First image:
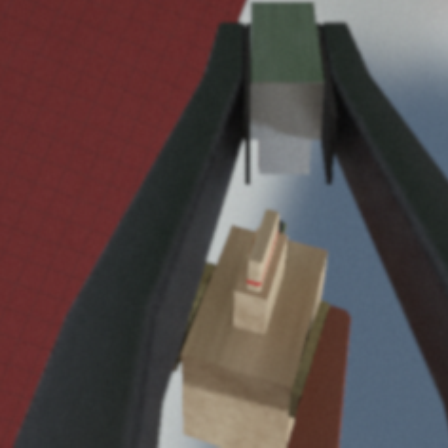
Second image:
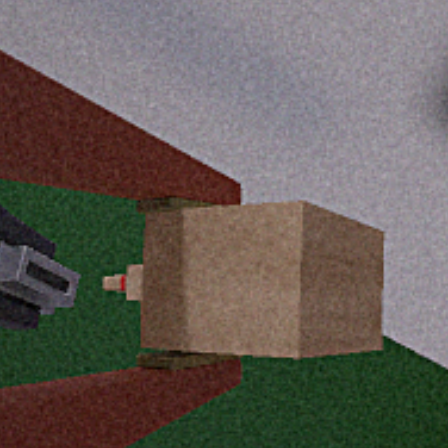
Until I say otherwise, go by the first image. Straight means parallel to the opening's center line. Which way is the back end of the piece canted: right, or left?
It's canted left.
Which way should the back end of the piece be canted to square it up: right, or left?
It should be canted right.
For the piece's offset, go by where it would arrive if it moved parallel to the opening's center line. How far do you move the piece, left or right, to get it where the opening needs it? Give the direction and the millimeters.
3.3 mm right
